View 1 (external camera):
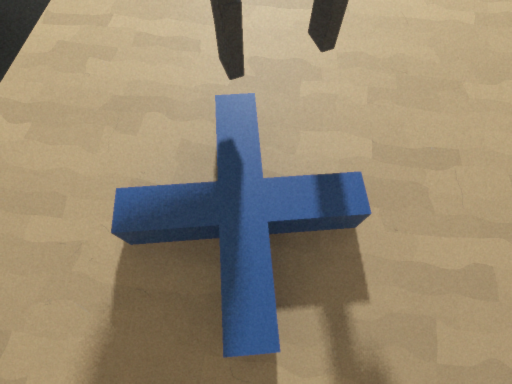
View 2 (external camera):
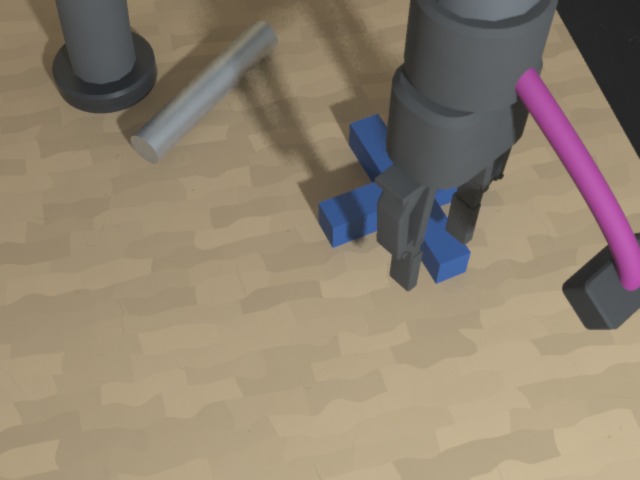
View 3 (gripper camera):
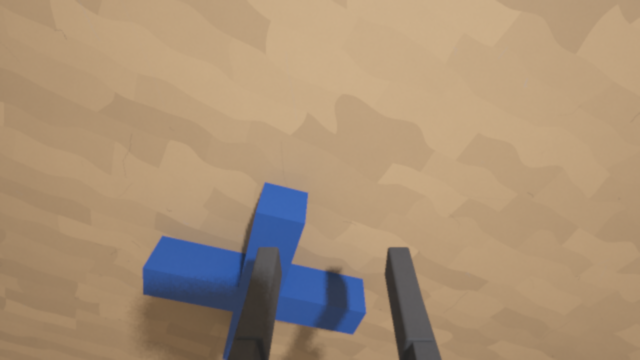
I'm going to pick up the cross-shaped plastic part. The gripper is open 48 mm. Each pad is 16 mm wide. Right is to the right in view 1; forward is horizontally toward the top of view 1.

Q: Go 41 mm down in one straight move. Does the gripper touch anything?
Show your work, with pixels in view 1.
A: Path of the gripper's tip: [277, 53] to [273, 100]
Height above the table: 54 mm to 13 mm
After 28 mm, a finger hits the cross-shaped plastic part at [238, 109].
Answer: Yes.
